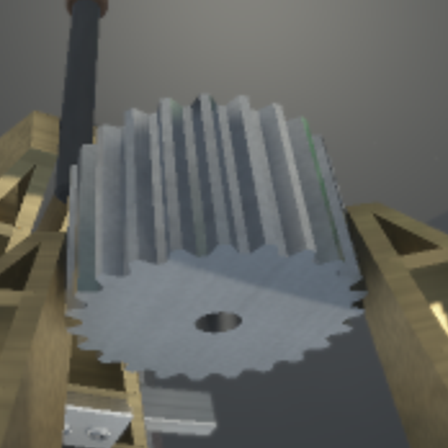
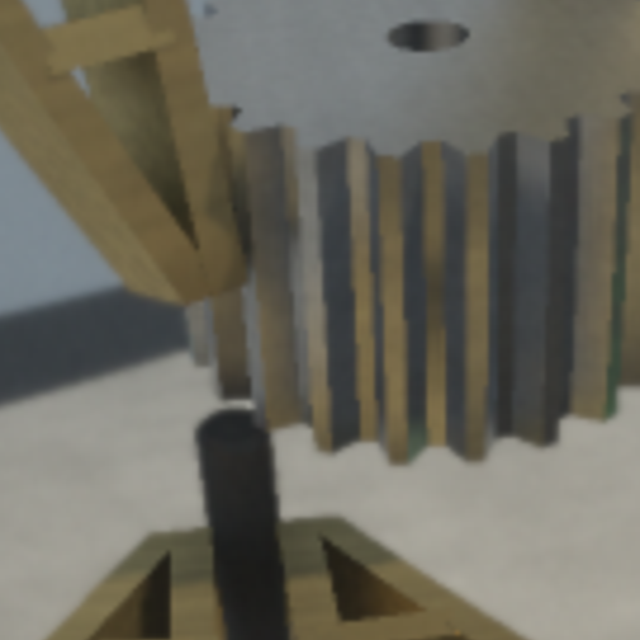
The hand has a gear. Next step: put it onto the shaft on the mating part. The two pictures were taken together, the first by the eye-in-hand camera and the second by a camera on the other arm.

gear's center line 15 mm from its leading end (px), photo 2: x=429, y=135
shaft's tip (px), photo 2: x=232, y=424
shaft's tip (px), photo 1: x=72, y=197
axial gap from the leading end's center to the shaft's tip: 0 mm
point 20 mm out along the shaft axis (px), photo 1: x=66, y=318
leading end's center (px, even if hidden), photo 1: x=201, y=182
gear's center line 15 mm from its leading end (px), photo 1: x=211, y=271
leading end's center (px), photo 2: x=433, y=313
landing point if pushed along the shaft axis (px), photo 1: x=200, y=180
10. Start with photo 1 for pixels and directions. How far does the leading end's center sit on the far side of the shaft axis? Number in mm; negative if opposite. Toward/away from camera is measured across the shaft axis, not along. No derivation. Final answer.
-4
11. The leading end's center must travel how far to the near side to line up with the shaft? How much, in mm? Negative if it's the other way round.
-4
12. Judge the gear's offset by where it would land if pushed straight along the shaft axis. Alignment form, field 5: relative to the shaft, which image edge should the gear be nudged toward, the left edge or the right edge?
Left edge
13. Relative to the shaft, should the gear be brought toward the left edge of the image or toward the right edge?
It should be brought toward the left edge.
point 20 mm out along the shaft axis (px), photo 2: x=204, y=168
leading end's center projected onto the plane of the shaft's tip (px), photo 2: x=433, y=317
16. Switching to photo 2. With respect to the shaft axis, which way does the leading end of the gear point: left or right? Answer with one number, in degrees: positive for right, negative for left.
-1
